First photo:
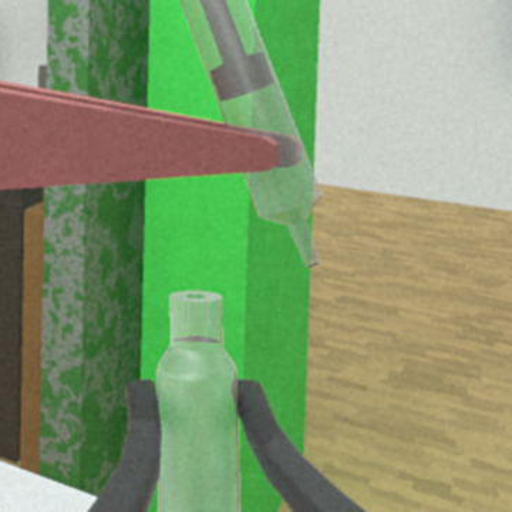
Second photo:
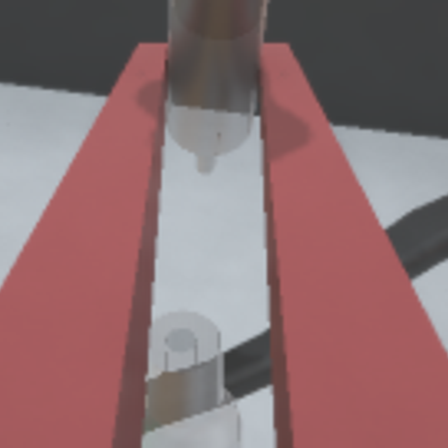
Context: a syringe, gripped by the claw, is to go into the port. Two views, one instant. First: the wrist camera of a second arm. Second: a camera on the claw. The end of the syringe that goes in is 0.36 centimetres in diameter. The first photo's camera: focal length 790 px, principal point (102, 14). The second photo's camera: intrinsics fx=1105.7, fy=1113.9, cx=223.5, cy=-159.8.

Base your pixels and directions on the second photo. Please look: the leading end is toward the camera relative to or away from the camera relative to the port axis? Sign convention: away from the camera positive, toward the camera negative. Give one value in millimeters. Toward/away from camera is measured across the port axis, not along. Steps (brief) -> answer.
The second photo: leading end at (205, 165), port at (181, 340)
The first photo: leading end at (313, 265), port at (195, 296)
Let g be the gap along the axis, d the offset away from the second photo's camera, and s the offset to the right in the second photo
s ≈ 3.6 mm
In the second photo it looks 23.0 mm out along the axis: 0.72 g + 0.7 d - 0.01 s = 23.0
In the first photo it looks 5.9 mm out along the axis: 0.98 g - 0.07 d - 0.19 s = 5.9
Solving: g = 8.4 mm, d = 24.2 mm
Answer: 24.2
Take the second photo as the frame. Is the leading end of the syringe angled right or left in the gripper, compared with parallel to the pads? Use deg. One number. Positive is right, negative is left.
-3
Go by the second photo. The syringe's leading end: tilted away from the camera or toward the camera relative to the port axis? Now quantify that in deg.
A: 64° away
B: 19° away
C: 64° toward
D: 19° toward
B
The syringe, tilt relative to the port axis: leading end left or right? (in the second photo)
Left
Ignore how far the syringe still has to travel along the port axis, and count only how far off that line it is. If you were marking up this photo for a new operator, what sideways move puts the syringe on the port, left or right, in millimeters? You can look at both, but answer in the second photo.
Left, 3.6 mm
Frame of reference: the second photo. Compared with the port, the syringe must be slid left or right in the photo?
Left
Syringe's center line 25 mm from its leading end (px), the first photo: (263, 135)
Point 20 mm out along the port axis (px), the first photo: (194, 194)
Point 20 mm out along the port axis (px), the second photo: (178, 210)
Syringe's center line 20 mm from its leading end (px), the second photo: (212, 76)
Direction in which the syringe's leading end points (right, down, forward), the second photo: [-0.06, 0.78, 0.63]
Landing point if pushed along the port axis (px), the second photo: (205, 213)
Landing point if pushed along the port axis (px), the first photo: (314, 313)
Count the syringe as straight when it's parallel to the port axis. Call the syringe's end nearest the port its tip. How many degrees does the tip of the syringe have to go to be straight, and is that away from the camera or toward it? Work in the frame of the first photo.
3°, away from the camera
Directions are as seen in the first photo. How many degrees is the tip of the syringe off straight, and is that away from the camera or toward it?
3°, toward the camera
